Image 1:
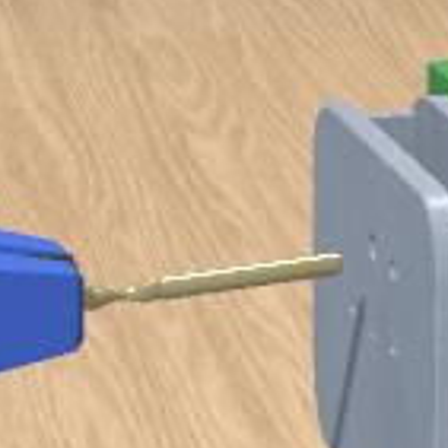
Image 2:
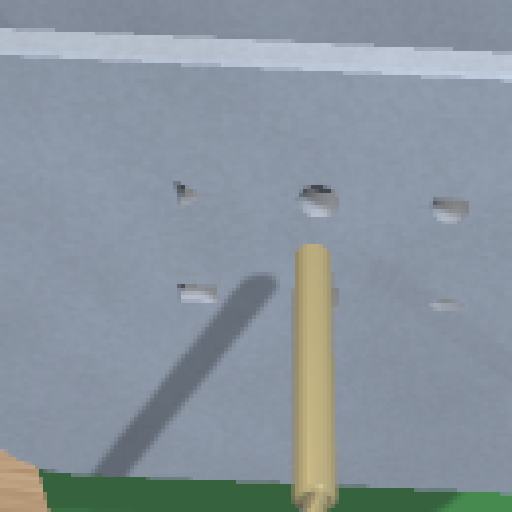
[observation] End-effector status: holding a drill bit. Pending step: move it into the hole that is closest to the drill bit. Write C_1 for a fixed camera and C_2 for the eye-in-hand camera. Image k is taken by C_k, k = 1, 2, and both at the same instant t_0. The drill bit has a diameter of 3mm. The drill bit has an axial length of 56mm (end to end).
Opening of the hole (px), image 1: (372, 246)
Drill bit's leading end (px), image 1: (338, 263)
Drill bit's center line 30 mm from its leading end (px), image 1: (125, 294)
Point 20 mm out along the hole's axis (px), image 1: (227, 257)
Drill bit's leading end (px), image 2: (313, 255)
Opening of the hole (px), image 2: (318, 201)
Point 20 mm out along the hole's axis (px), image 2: (287, 368)
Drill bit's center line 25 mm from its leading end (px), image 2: (314, 498)
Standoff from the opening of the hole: 4.7 mm
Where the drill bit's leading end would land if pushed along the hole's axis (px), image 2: (319, 219)
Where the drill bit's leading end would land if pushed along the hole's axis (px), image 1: (372, 260)
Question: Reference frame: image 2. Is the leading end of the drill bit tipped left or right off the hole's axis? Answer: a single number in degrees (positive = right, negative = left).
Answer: -7.0
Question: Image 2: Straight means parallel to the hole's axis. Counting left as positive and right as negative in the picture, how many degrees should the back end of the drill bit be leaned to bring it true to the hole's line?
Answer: 7.0°
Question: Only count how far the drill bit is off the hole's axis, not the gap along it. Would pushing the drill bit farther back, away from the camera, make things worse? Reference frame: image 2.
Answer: Yes
